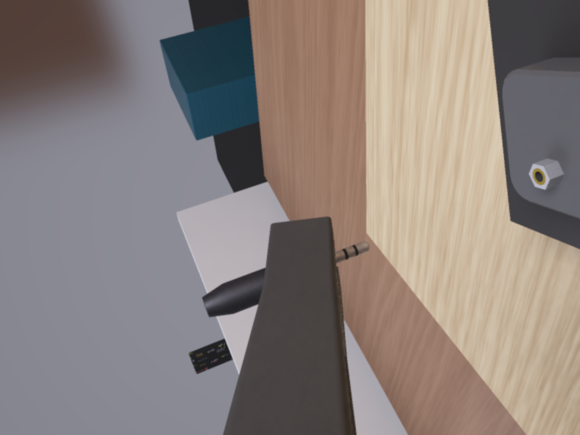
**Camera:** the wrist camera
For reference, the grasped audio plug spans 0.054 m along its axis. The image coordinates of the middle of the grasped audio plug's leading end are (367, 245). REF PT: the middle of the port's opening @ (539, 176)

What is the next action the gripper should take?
Shift the grasped audio plug 1.1 mm toward the top of the picture. Then push it straight in.
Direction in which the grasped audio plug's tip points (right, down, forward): [0.92, -0.33, 0.23]
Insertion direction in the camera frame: [0.92, -0.33, 0.23]
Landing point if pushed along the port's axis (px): (540, 179)
